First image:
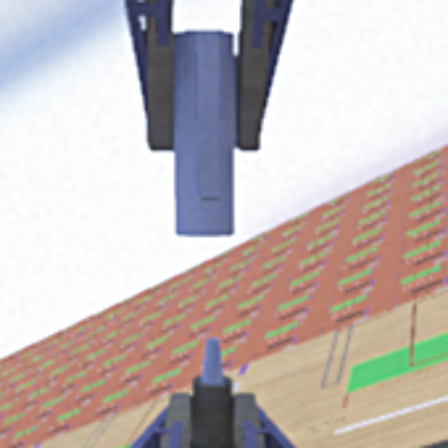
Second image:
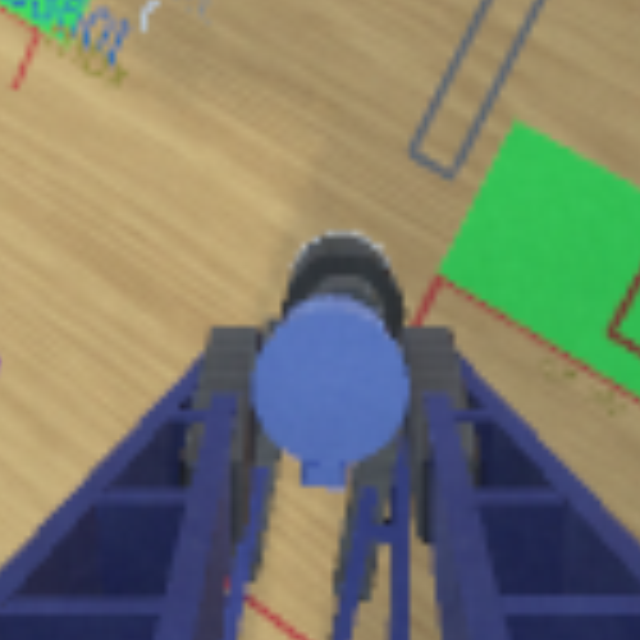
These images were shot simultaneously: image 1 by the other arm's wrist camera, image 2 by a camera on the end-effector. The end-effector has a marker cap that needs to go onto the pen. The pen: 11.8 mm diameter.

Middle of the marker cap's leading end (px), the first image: (205, 235)
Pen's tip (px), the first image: (212, 339)
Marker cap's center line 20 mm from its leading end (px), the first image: (204, 144)
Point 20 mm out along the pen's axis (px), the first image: (213, 259)
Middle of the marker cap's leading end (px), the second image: (331, 357)
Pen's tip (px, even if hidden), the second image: (345, 333)
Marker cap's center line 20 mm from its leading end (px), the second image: (330, 370)
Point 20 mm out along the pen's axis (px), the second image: (346, 351)
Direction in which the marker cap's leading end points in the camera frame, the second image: [0.01, -0.07, 1.00]
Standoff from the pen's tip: 25.8 mm
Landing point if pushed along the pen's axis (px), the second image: (331, 333)
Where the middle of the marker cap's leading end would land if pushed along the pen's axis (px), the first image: (205, 340)

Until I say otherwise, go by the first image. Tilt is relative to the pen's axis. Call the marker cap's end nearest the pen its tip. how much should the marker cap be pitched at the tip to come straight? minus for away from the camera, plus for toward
-3°

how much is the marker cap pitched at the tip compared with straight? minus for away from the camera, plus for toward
+3°

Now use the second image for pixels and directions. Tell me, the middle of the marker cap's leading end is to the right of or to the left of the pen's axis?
Left

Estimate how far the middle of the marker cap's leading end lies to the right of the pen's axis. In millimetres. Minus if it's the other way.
-1.9
